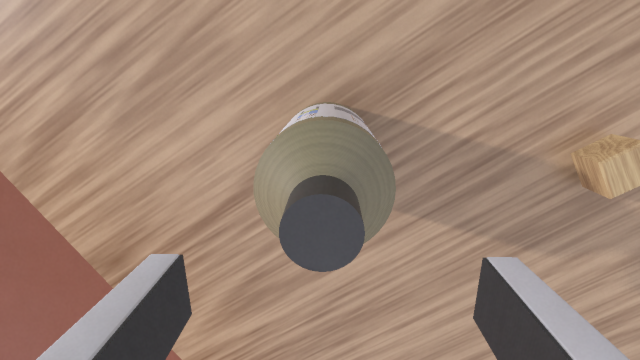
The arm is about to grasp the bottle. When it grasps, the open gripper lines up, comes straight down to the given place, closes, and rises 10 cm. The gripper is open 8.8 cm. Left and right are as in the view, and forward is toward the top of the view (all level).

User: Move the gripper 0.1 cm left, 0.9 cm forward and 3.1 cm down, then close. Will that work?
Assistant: Yes.

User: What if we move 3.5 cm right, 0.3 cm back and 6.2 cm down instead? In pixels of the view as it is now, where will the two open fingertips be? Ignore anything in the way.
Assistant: (312, 213) and (495, 214)

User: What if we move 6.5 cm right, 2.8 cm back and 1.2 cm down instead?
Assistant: (387, 334) and (636, 339)

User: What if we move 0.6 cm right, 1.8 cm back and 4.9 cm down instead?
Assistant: (248, 254) and (439, 256)

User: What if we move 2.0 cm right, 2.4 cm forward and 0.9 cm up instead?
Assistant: (237, 227) and (585, 229)

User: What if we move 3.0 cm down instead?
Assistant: (219, 238) and (444, 240)

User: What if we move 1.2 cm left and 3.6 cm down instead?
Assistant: (196, 231) and (410, 232)
